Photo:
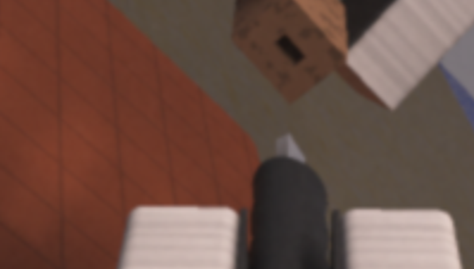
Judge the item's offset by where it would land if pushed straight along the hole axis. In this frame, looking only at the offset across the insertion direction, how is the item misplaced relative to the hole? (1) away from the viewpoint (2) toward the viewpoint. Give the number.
1

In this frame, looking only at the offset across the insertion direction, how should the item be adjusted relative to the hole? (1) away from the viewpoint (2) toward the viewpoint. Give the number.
2

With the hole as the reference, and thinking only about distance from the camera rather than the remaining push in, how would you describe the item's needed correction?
Closer to the camera

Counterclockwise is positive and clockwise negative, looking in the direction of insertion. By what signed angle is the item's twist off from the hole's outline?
-9.4°

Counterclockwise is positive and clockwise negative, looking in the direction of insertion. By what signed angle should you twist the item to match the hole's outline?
+9.4°
